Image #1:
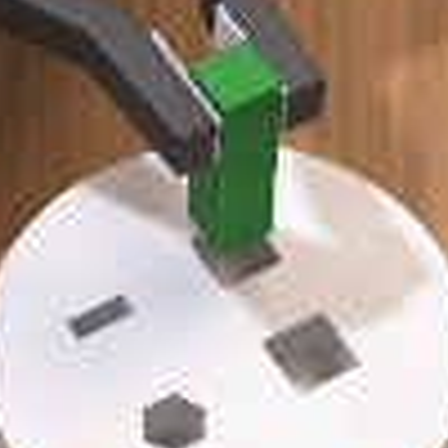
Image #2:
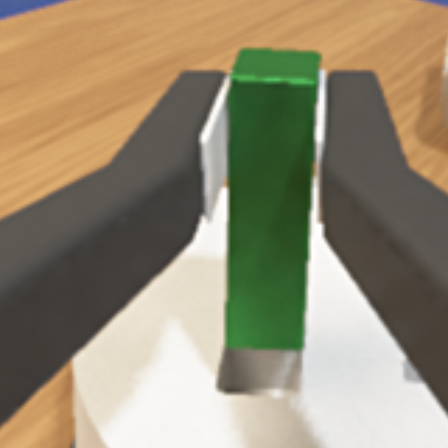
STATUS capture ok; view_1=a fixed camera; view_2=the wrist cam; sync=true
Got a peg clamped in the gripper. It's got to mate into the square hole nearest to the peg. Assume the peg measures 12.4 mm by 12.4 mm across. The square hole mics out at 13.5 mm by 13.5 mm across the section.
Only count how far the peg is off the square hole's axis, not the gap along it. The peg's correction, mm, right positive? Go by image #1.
1.2 mm

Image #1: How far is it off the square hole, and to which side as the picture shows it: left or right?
1.2 mm to the left

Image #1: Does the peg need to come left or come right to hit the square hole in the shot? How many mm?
Right, 1.2 mm
